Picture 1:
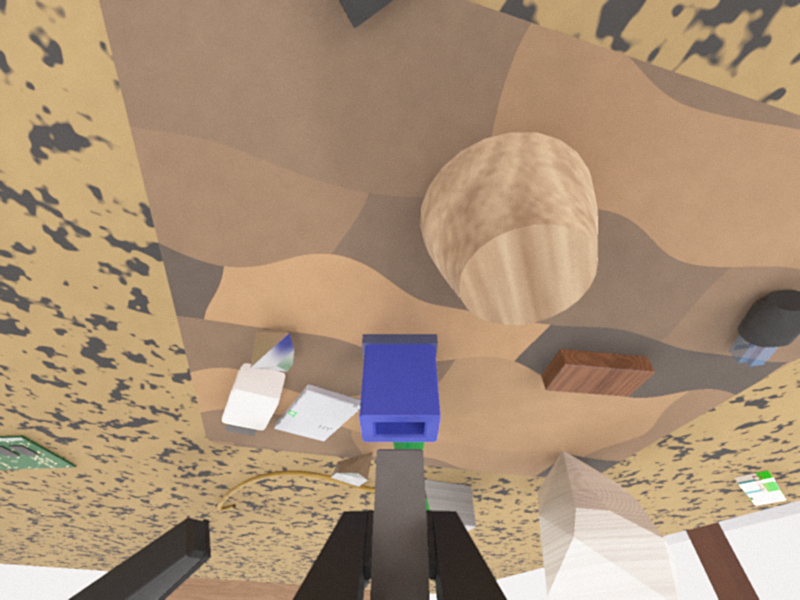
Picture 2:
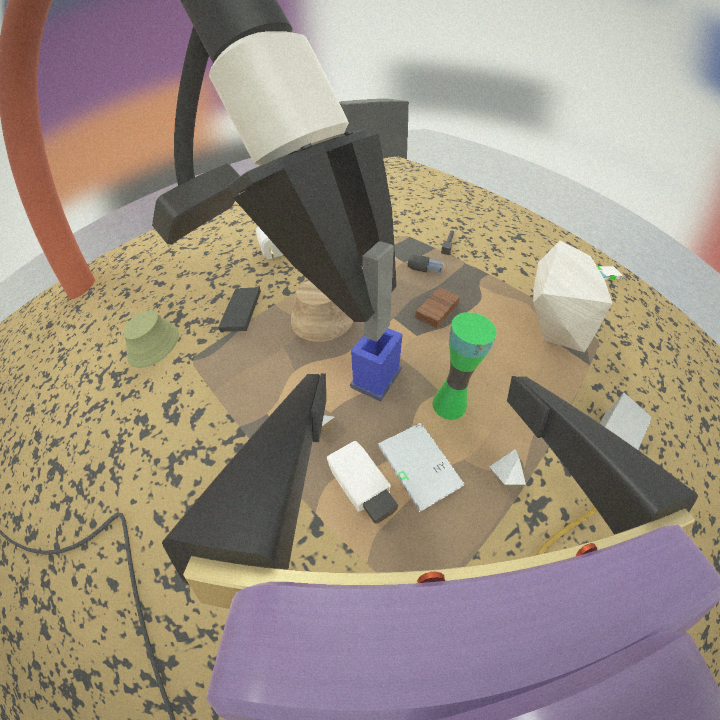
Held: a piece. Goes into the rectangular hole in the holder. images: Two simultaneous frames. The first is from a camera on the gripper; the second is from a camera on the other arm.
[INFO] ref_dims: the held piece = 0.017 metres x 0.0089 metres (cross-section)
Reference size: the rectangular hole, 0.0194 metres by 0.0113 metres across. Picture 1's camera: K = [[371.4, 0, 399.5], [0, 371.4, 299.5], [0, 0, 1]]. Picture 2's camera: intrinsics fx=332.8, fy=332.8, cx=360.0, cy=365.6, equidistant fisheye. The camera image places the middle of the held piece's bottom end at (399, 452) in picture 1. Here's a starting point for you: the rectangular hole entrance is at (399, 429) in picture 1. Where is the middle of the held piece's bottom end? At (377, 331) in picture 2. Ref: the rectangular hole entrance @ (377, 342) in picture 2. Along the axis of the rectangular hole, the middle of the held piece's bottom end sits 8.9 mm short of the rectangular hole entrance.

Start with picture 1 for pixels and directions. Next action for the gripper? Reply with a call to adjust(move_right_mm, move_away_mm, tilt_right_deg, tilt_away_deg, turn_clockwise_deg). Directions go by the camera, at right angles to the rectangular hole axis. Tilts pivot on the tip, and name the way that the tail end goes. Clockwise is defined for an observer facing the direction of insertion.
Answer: adjust(0.0, 0.2, 0, 0, 0)
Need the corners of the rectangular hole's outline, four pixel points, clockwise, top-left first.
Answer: (374, 423), (425, 423), (424, 436), (375, 436)
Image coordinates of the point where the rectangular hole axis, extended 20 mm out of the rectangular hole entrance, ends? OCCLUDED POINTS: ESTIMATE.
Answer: (399, 484)
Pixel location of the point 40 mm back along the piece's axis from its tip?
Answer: (400, 586)
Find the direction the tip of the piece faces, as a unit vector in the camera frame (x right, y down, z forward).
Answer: [0.00, -0.71, 0.71]
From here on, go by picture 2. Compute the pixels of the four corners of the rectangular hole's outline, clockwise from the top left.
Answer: (376, 329), (392, 335), (377, 355), (362, 348)
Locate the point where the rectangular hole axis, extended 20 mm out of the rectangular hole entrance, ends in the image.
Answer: (377, 318)
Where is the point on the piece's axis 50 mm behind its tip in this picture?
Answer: (378, 263)
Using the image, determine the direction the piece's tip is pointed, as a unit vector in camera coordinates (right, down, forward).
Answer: [0.02, 0.64, 0.77]
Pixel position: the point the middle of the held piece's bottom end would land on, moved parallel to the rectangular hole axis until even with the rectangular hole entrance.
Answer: (377, 341)
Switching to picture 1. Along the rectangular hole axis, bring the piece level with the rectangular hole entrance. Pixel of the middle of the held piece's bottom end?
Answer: (399, 429)
